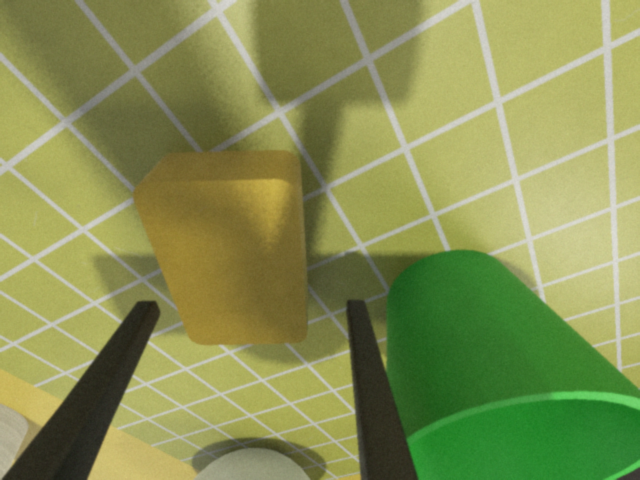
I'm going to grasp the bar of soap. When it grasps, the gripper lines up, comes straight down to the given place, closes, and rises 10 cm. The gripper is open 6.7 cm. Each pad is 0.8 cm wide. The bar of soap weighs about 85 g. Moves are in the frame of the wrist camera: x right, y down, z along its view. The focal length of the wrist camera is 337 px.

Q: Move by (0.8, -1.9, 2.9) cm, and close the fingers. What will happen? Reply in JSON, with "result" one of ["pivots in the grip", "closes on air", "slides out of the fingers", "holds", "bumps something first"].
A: {"result": "bumps something first"}

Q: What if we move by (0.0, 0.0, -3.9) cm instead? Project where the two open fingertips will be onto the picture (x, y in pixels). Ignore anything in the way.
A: (82, 338) and (358, 337)
